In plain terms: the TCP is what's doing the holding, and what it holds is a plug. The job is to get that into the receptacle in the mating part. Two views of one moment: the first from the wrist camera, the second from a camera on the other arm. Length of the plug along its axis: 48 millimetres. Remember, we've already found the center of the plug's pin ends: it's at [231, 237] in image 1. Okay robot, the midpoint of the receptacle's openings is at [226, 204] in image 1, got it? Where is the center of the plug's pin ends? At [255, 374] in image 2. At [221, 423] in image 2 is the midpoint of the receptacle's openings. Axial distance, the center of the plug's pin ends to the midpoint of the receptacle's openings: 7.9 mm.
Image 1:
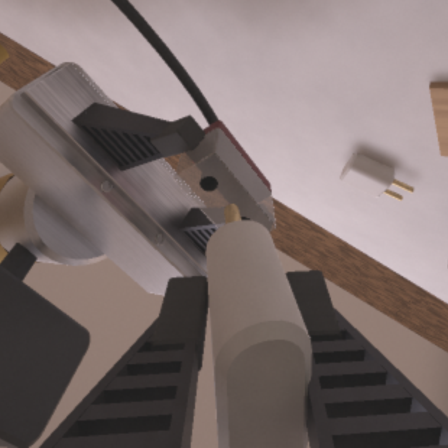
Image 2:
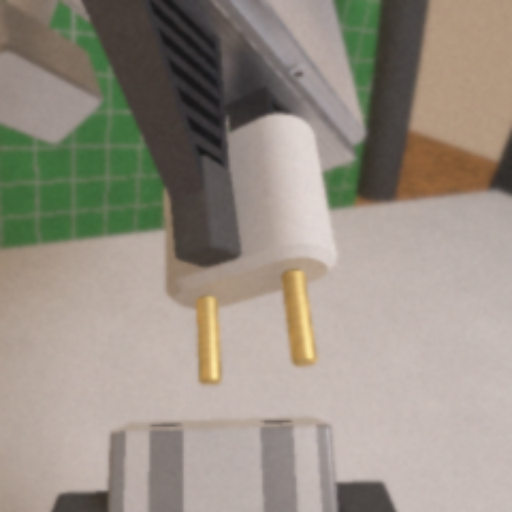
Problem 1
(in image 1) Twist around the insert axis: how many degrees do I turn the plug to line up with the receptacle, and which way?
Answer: 33.5°, counterclockwise

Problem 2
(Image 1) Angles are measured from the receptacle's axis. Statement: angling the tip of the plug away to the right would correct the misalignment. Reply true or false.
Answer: true

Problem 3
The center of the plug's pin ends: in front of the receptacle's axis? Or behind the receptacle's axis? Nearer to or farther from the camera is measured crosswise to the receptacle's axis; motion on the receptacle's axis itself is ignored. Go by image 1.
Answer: behind

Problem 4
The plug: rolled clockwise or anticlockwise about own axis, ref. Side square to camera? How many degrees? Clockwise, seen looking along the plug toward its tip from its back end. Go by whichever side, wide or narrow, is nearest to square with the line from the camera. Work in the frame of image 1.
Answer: 7.9° clockwise

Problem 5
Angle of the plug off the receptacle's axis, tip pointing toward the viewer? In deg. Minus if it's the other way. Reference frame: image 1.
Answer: -9.0

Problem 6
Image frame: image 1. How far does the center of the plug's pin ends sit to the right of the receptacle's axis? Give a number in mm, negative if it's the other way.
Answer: 2.2

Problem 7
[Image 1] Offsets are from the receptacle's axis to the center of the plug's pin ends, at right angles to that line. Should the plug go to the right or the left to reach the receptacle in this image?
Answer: The left
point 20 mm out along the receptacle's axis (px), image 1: [223, 254]
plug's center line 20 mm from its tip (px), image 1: [241, 288]
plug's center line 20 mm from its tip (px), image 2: [246, 269]
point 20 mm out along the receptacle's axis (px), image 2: [219, 307]
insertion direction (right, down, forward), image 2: [0.03, 0.96, -0.27]
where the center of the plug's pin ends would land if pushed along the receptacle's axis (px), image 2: [257, 423]
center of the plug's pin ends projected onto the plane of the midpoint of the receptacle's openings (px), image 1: [232, 219]
